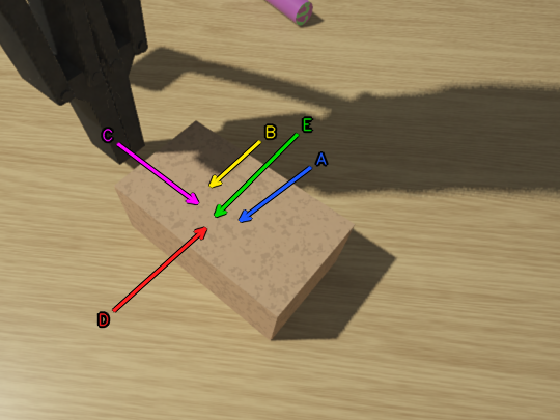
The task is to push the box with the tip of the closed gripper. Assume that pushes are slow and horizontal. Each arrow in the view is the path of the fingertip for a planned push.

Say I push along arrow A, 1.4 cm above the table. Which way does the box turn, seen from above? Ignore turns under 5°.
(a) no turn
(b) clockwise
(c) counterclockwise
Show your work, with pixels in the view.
The push goes from (309, 167) to (241, 220).
In the view, it goes mostly left.
The center of mass is at (231, 225).
The push's line passes through the center of mass.
Pushing left, through the center of mass, slides it with almost no turn.
Answer: a
